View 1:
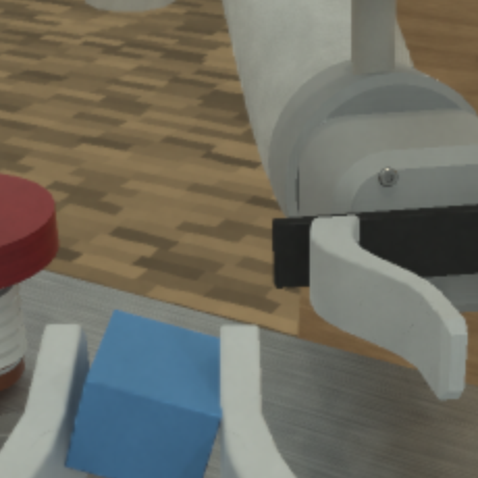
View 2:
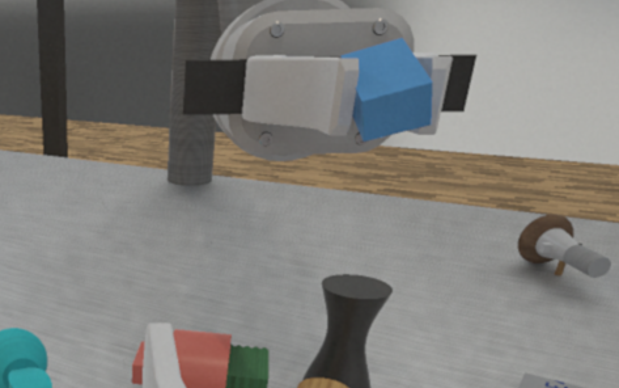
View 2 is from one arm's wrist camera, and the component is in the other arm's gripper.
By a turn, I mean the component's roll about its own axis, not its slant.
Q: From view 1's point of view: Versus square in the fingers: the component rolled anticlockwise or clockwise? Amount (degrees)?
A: Clockwise, 16°
